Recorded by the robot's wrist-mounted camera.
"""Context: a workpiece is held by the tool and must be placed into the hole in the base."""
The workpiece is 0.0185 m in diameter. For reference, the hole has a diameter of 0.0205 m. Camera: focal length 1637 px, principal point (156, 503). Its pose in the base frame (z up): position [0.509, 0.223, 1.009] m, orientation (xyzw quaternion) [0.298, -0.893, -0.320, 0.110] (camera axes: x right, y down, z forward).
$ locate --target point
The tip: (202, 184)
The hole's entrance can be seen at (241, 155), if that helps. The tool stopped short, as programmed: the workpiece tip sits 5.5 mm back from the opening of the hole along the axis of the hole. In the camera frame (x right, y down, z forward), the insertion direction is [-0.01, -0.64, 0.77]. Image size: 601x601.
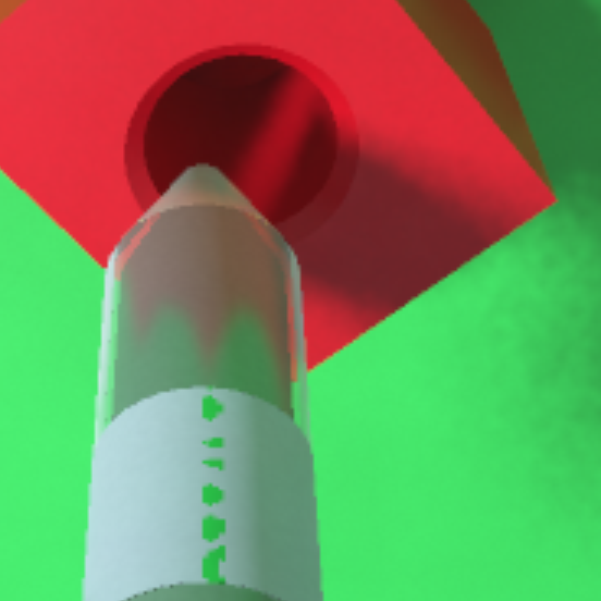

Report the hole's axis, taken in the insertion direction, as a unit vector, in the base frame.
[0.00, 0.00, -1.00]

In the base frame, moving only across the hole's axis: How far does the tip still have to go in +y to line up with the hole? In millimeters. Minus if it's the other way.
-2.8

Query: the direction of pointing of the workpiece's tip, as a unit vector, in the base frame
[0.04, -0.10, -0.99]

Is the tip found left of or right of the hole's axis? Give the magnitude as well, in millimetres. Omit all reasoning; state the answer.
4.2 mm left

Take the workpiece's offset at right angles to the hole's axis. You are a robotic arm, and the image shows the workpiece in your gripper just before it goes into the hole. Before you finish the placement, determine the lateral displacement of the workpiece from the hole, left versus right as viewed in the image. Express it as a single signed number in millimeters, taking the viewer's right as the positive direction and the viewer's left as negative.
-4.2 mm

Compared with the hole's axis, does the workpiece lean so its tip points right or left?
right

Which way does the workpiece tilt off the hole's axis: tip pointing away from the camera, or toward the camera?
toward

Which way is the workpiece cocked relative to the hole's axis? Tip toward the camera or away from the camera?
toward

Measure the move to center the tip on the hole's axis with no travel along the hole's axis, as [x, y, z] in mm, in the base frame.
[-3.2, -2.8, 0.0]

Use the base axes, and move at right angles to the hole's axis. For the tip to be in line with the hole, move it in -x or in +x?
-x

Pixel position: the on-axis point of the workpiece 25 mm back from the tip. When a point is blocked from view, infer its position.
(202, 342)

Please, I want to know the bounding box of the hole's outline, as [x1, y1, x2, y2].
[143, 63, 339, 240]

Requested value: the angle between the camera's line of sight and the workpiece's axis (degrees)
34

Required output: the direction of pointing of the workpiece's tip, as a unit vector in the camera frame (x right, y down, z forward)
[0.02, -0.71, 0.70]

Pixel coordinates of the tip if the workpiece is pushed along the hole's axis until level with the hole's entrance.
(201, 158)
